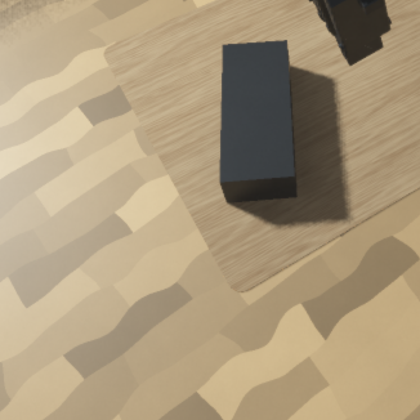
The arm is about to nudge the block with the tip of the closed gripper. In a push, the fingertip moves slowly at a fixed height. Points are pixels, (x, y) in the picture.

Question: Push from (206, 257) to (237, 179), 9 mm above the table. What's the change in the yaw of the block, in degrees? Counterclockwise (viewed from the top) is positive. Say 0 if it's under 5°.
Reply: 0
